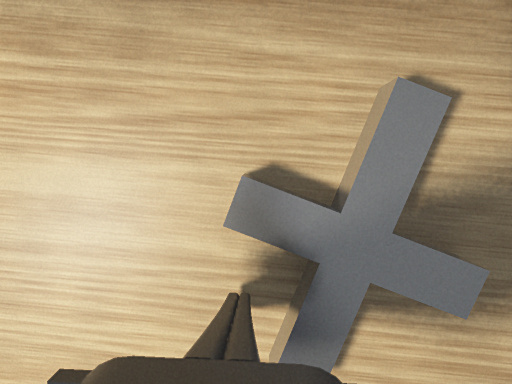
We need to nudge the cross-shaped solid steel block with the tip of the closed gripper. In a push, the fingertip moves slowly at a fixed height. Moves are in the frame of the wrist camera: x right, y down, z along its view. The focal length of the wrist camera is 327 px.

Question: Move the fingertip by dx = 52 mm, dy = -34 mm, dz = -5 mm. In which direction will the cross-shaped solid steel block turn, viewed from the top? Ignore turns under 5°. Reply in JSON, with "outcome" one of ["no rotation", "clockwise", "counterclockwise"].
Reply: {"outcome": "no rotation"}
